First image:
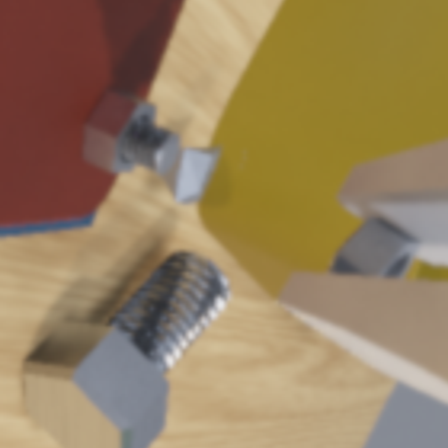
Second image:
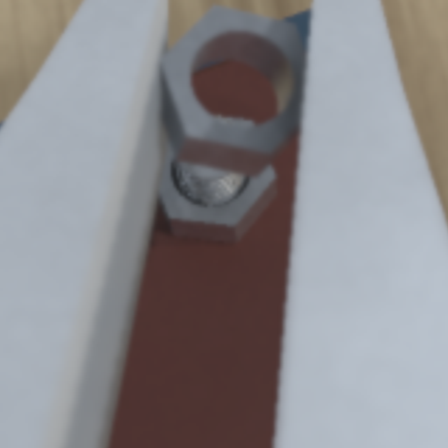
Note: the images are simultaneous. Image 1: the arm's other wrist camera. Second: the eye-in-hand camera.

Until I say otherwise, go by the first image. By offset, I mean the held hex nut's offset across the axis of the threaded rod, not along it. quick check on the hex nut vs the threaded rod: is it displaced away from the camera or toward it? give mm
toward the camera, 7.9 mm

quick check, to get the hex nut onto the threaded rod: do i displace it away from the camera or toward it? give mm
away from the camera, 7.9 mm

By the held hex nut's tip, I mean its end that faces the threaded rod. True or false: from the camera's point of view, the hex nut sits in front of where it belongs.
True

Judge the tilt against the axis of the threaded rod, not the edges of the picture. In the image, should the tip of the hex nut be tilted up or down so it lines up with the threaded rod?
down
